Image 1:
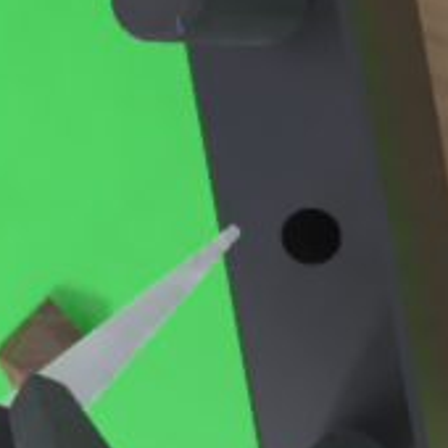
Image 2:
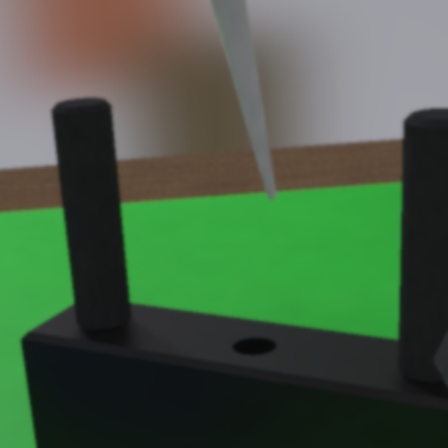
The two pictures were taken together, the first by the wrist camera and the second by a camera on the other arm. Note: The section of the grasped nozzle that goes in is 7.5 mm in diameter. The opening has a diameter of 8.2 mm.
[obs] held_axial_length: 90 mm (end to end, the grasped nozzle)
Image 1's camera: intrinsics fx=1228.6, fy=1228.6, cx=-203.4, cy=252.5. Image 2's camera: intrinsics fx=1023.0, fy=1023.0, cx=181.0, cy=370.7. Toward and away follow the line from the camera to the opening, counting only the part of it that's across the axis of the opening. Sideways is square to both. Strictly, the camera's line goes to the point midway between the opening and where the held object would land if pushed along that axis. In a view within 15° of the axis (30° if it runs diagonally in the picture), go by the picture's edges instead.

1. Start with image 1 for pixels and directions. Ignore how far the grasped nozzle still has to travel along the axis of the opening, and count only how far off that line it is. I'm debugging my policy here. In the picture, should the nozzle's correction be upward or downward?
Downward
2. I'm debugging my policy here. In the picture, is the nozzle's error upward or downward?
Upward
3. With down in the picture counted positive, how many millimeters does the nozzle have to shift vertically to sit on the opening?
4.3 mm
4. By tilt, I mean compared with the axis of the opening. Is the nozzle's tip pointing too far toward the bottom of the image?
No
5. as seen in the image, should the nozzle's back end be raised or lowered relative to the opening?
it should be raised.
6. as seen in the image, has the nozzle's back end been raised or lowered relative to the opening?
it's been lowered.
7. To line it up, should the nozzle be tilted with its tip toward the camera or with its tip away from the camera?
Tilt it 21° with its tip away from the camera.
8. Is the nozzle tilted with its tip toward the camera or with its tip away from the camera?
It's tilted 21° with its tip toward the camera.
